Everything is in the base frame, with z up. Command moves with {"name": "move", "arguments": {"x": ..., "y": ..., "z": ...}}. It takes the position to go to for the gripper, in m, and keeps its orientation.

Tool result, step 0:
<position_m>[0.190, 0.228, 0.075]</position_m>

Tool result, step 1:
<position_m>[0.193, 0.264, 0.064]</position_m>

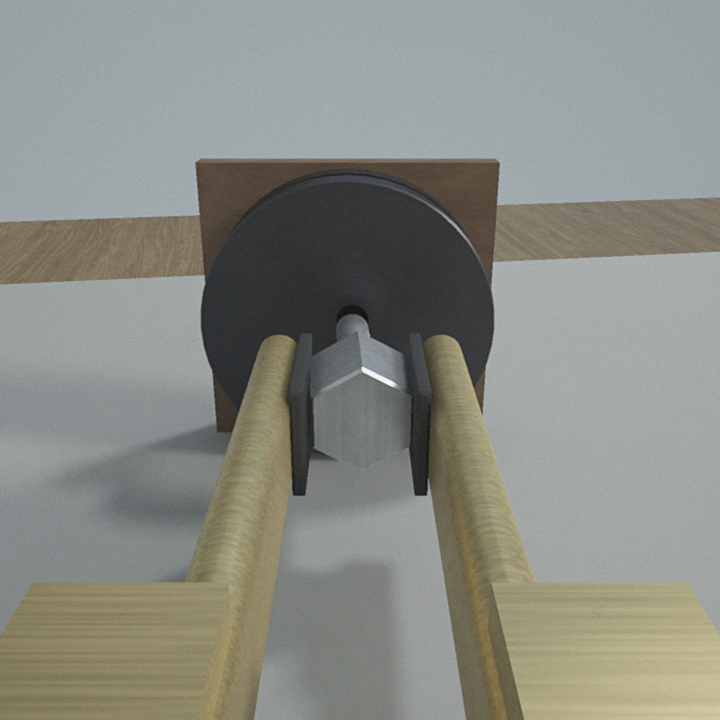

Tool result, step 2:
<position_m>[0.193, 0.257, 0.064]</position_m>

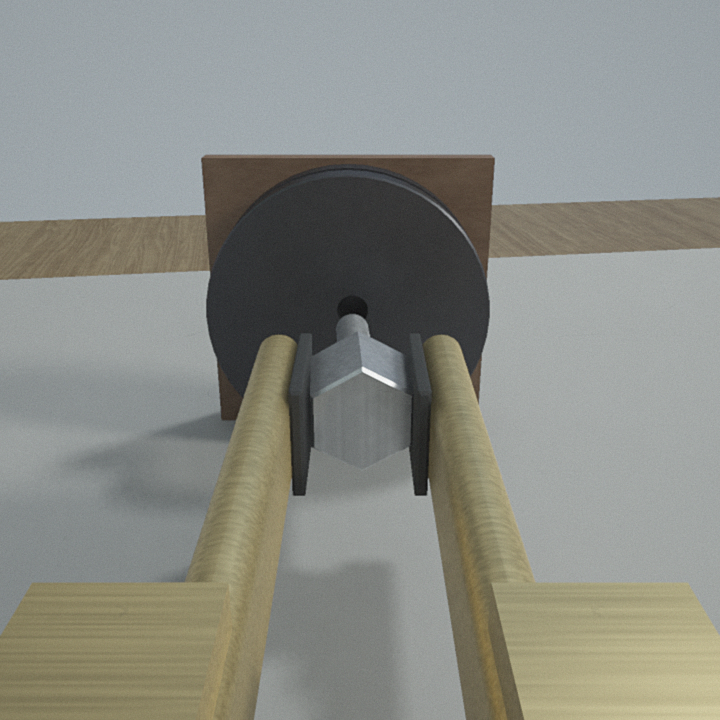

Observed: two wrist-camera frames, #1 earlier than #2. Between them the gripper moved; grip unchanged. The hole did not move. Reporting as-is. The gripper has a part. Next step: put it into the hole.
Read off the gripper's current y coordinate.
0.257 m

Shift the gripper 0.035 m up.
{"name": "move", "arguments": {"x": 0.193, "y": 0.257, "z": 0.099}}

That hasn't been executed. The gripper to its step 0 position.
{"name": "move", "arguments": {"x": 0.190, "y": 0.228, "z": 0.075}}
